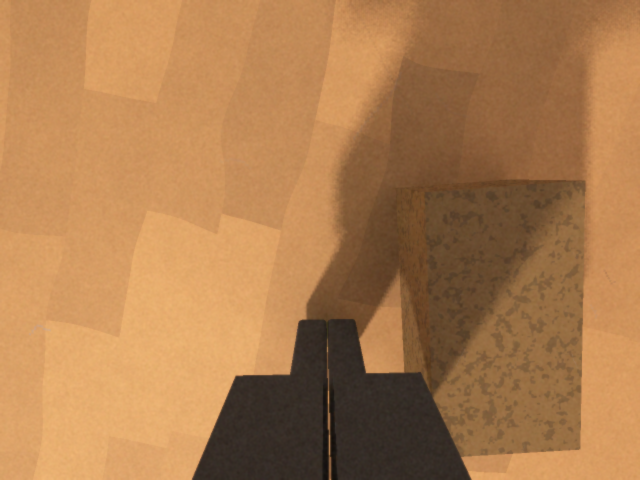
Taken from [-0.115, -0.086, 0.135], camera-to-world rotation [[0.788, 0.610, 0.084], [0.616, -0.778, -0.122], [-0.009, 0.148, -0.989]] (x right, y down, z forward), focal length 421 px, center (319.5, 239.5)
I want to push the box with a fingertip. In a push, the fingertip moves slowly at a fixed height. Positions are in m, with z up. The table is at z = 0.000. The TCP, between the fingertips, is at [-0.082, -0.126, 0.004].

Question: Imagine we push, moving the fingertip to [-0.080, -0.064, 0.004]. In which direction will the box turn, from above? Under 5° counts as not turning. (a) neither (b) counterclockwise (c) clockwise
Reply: c
